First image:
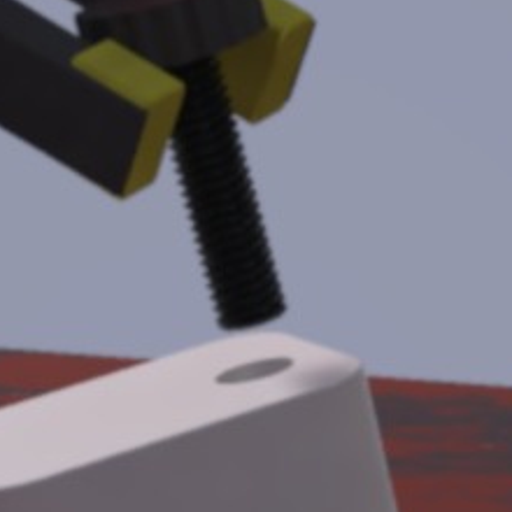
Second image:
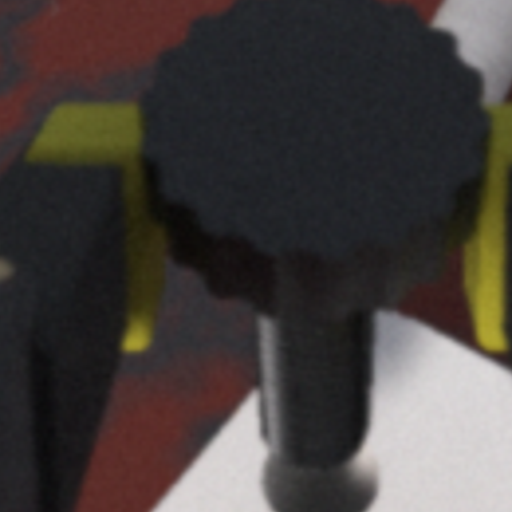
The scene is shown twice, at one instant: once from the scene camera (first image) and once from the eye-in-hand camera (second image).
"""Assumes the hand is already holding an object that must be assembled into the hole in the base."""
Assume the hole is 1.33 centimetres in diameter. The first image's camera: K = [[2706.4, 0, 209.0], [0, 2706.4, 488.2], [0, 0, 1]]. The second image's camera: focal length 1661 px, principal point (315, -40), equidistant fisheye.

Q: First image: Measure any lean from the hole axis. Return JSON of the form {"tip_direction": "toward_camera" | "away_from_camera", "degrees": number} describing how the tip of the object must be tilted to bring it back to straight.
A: {"tip_direction": "toward_camera", "degrees": 3}
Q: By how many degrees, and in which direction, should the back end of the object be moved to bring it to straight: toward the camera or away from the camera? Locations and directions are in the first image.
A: 3°, away from the camera
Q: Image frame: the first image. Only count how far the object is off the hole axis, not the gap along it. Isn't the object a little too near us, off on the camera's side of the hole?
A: Yes
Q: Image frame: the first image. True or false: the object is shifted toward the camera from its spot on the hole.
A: True
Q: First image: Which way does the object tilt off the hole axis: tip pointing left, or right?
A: Right
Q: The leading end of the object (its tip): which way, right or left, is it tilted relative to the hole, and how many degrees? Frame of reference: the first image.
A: Right, 2°
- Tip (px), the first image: (253, 318)
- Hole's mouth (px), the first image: (254, 370)
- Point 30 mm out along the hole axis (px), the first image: (211, 190)
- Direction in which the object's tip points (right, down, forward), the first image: [0.26, 0.92, 0.30]
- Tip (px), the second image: (314, 426)
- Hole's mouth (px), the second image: (320, 477)
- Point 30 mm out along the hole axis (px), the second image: (304, 339)
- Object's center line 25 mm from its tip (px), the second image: (314, 302)
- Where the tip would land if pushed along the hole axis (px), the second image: (319, 462)
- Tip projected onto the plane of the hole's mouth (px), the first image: (265, 369)
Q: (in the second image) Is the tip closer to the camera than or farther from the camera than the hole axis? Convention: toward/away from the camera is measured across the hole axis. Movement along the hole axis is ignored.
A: Farther
